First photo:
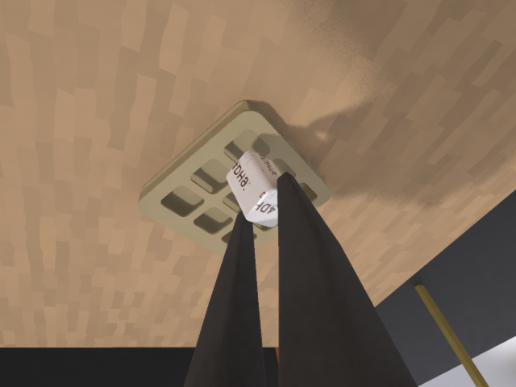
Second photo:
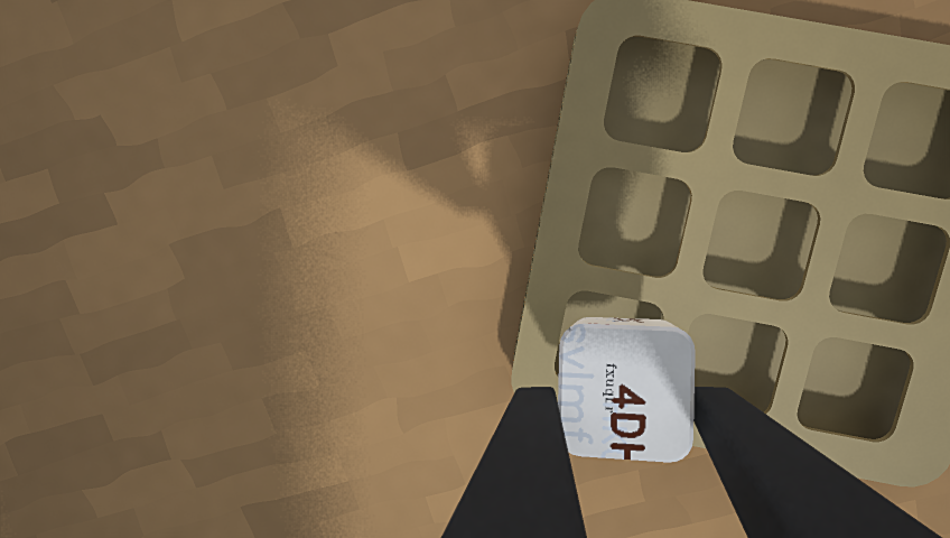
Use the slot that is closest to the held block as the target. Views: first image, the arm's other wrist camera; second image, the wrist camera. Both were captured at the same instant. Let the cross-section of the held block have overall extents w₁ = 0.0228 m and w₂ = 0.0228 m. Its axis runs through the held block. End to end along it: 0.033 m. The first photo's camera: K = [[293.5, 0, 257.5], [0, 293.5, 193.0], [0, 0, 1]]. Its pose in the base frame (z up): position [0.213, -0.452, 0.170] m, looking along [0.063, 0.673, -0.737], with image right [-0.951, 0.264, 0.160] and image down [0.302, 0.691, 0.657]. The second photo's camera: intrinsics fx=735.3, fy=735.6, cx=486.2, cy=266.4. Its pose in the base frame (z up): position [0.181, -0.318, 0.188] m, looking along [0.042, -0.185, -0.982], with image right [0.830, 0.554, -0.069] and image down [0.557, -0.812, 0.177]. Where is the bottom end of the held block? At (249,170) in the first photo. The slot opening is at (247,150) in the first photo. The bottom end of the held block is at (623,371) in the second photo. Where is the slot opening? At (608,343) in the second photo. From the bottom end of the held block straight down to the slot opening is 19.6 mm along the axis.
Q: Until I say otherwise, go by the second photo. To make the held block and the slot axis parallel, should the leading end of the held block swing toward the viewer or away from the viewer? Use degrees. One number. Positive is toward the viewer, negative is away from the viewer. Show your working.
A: If it were straight, the held block would be seen about 19° from end-on
It's seen about 6° from end-on
Its tail end leans 19 - 6 = 13° toward the viewer, so its leading end points away from the viewer
Answer: 13
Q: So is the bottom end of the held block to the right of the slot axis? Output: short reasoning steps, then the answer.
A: Leading end at (623,371), slot at (608,343)
Gap along the axis ≈ 19.6 mm
Pushed straight in, it lands at (613,345)
Its miss has a component of 4.4 px to the right
Scale that way ≈ 4.2 px/mm
Offset = 4.4 / 4.2 = 1.0 mm
Answer: Yes
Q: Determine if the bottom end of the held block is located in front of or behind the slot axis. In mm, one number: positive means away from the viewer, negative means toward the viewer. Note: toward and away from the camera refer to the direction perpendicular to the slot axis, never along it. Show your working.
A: The second photo: leading end at (623,371), slot at (608,343)
The first photo: leading end at (249,170), slot at (247,150)
Let g be the gap along the axis, d the offset away from the second photo's camera, and s the offset to the right in the second photo
s ≈ 1.1 mm
In the second photo it looks 6.6 mm out along the axis: 0.29 g + 0.96 d - 0.01 s = 6.6
In the first photo it looks 11.3 mm out along the axis: 0.56 g - 0.43 d + 0.71 s = 11.3
Solving: g = 19.5 mm, d = 1.0 mm
Answer: 1.0
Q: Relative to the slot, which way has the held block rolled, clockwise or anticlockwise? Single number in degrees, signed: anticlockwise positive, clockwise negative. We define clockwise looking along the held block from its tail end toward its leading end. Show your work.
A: Across its leading end, its midline runs from (572,369) to (674,374)
Matched to the slot, that would run from (573,360) to (673,382)
So it's rolled about 10° anticlockwise
Answer: 10
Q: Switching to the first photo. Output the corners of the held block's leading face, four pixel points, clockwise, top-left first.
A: (247,149), (273,162), (251,188), (224,177)
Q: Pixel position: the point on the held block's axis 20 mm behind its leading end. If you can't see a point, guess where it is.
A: (263,192)
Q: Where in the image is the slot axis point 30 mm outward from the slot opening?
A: (254,180)
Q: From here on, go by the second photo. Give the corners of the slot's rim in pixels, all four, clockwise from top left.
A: (569,287), (667,305), (646,398), (551,380)
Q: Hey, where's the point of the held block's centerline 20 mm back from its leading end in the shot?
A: (624,383)
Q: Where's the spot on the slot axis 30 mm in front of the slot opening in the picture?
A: (622,385)
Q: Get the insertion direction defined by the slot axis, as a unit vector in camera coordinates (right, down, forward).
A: [0.07, -0.18, 0.98]
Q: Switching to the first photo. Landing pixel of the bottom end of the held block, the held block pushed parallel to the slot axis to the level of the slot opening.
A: (245,151)
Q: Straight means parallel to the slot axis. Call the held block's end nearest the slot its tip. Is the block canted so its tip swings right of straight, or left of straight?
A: Left
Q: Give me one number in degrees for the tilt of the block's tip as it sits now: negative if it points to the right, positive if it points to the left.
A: +12°
